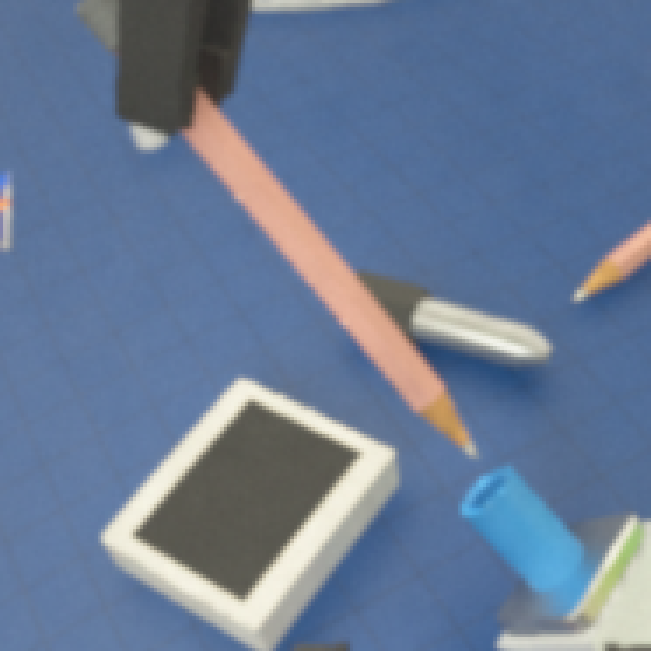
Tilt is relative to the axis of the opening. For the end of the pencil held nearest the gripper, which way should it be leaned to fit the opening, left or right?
left
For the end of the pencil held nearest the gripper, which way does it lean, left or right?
right
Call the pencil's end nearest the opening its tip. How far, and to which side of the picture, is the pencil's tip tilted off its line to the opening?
4° to the left
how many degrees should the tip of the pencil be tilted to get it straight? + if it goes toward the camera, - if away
+4°
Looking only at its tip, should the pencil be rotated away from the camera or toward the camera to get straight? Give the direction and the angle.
Toward the camera, 4°
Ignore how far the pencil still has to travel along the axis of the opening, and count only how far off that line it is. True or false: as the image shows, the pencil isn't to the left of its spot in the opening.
True
